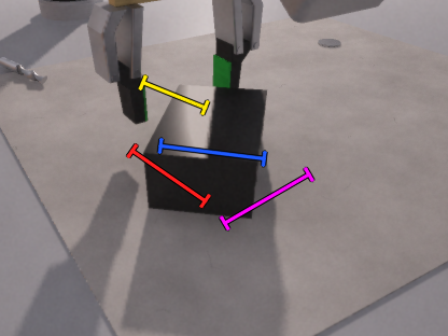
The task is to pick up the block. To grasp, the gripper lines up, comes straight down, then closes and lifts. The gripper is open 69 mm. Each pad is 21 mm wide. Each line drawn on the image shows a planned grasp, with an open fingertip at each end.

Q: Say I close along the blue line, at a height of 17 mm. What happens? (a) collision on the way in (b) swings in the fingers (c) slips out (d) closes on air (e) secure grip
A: e
